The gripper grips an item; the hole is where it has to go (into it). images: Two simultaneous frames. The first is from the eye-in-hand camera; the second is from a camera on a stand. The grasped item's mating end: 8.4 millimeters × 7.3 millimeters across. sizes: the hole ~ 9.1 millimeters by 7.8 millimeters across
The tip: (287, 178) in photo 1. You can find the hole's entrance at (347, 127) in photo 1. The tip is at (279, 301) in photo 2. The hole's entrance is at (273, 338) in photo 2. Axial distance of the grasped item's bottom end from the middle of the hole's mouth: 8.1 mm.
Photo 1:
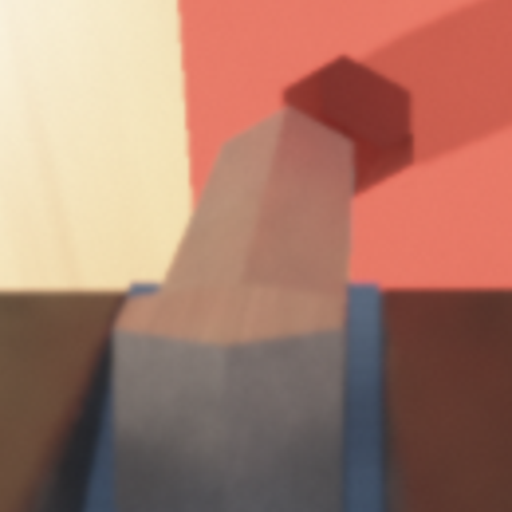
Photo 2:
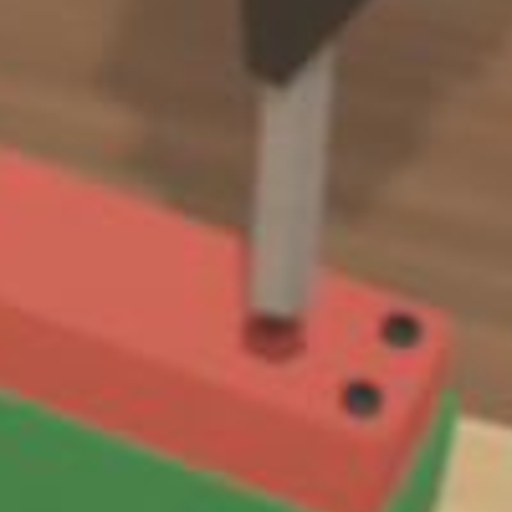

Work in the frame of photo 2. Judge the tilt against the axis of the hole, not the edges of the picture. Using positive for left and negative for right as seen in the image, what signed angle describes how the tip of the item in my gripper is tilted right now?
-5°
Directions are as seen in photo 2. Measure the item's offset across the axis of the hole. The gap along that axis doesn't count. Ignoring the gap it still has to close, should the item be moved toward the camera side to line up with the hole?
No
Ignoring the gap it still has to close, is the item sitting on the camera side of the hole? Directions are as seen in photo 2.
Yes
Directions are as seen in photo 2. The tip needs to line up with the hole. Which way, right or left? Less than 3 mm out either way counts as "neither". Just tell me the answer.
neither
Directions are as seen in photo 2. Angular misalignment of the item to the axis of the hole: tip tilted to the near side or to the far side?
near side
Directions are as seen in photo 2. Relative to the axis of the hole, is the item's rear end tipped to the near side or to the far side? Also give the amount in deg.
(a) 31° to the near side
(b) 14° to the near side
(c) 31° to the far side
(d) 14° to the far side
d
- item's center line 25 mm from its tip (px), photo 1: (266, 279)
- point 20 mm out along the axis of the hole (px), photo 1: (262, 246)
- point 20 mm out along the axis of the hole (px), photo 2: (293, 219)
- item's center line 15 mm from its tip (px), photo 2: (287, 190)
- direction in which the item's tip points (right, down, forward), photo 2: [0.02, 0.85, 0.52]
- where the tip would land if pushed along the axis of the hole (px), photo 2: (271, 348)
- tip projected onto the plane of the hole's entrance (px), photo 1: (320, 134)
